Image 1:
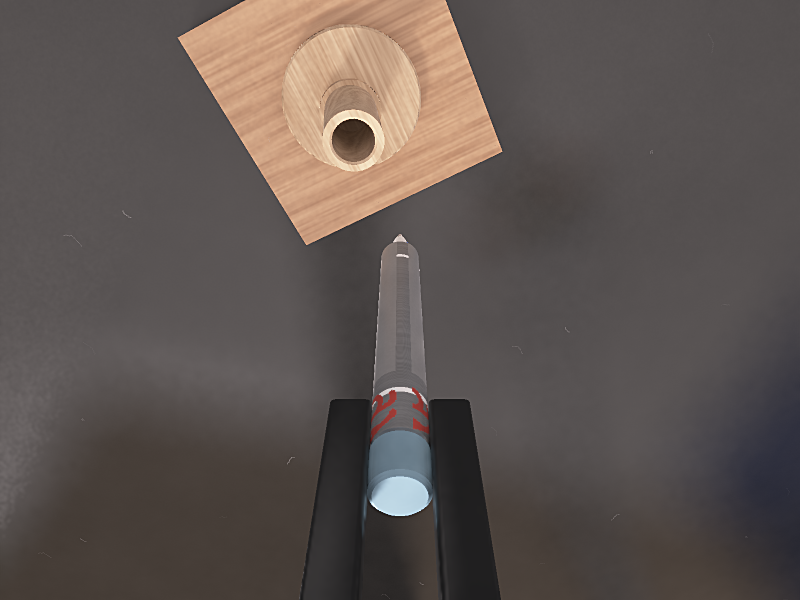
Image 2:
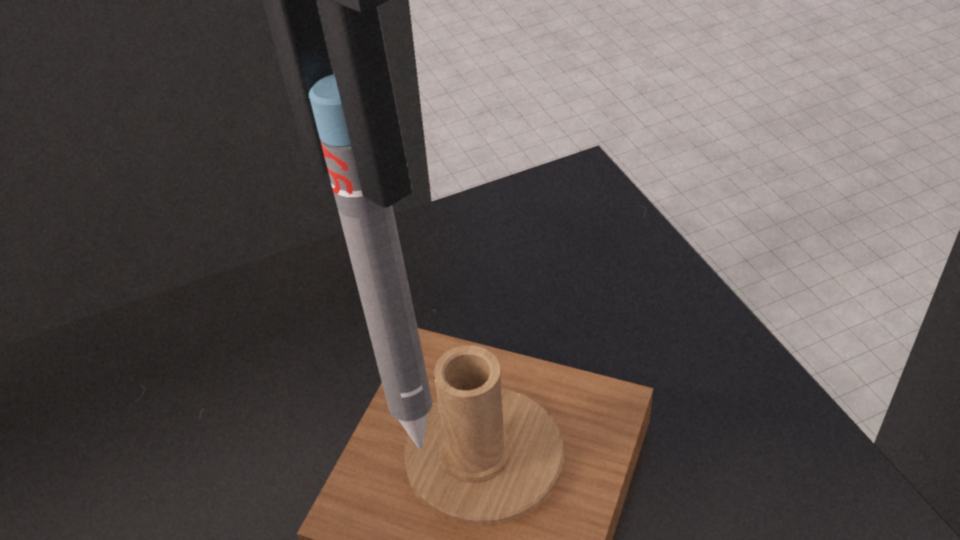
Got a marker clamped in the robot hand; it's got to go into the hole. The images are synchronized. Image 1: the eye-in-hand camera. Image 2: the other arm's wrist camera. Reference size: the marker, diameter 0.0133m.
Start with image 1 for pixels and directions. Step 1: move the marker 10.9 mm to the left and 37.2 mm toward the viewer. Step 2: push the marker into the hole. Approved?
Not yet. Swing the marker's rear end 5.3° to the right, pivoting on its leading end. Then make that move, and slide it straight in.

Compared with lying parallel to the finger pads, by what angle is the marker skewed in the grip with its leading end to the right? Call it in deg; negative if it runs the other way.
0.0
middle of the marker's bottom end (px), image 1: [399, 235]
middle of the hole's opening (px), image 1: [353, 141]
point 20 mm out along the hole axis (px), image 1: [355, 157]
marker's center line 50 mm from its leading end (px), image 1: [399, 299]
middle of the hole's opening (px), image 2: [467, 370]
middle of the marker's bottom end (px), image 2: [420, 447]
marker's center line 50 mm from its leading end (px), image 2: [394, 332]
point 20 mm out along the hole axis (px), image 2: [463, 331]
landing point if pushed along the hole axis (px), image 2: [422, 460]
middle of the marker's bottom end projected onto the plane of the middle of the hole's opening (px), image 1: [398, 228]

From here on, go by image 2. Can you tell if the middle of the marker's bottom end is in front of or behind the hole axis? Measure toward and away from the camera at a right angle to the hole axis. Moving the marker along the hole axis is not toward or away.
in front

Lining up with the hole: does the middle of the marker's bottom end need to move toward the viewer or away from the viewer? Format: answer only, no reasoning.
away
